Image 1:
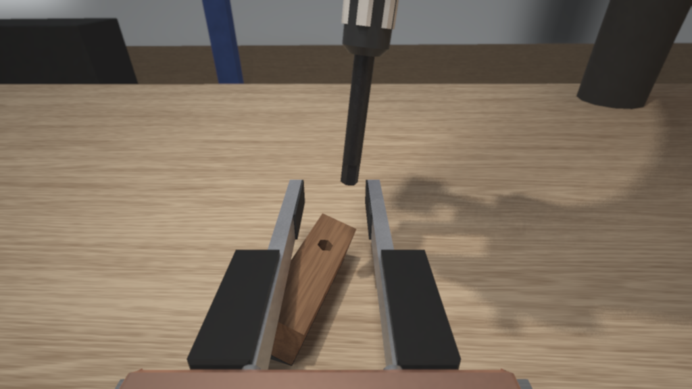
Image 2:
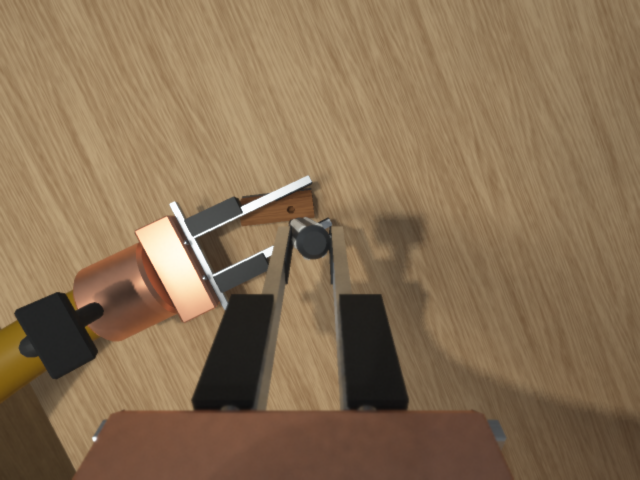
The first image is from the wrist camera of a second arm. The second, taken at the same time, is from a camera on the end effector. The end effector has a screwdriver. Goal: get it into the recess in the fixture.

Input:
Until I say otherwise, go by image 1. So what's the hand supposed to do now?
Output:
Tilt the screwdriver's back end 12 deg right and 10 deg toward the camera, pivoting on its leading end. Turn it 6 deg counterclockwise, as seen from its back end. Move the screwdriver 2.9 mm toward the camera. Then guide it straight in.
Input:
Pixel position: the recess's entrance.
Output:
(325, 245)
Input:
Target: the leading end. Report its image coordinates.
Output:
(349, 182)
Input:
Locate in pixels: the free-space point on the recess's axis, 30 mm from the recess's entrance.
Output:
(340, 202)
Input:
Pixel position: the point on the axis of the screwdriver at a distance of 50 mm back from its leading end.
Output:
(363, 67)
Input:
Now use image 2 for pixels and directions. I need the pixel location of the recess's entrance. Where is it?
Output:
(290, 209)
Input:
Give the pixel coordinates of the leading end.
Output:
(292, 223)
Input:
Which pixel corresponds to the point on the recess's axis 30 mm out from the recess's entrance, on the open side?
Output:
(289, 219)
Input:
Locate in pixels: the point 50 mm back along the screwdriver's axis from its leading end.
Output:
(299, 229)
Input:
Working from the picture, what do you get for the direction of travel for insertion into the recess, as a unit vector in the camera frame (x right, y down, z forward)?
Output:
[-0.05, -0.38, 0.92]
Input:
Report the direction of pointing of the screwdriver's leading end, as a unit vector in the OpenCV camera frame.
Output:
[-0.17, -0.13, 0.98]
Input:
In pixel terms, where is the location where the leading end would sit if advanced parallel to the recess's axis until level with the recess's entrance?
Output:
(293, 209)
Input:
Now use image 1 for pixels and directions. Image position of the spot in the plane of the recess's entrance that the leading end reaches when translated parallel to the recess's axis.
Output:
(327, 241)
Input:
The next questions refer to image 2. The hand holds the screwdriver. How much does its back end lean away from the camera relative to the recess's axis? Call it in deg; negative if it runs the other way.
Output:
-15
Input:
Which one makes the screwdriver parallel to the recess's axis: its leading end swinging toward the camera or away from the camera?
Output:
Toward
